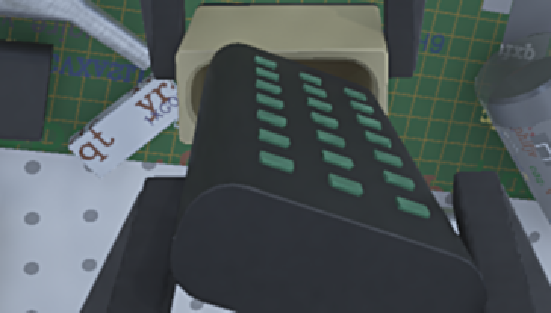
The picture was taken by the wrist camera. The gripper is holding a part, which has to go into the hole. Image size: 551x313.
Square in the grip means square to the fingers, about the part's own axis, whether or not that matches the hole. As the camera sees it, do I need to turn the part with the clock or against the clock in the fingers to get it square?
against

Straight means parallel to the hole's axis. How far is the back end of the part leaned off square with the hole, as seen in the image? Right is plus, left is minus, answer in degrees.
4°

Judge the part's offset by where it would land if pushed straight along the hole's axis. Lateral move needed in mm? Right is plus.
-2.4 mm

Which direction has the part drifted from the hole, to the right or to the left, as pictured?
It has drifted to the right.

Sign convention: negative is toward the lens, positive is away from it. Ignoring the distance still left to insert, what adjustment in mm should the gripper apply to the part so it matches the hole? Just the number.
1.5

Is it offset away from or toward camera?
Toward

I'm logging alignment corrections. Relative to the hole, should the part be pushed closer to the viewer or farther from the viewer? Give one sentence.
It should be pushed farther from the viewer.

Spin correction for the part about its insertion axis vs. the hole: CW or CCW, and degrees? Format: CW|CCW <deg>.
CCW 22

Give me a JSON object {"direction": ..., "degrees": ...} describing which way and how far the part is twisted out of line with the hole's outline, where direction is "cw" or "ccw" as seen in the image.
{"direction": "cw", "degrees": 22}

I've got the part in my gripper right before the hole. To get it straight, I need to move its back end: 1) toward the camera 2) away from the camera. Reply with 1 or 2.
2
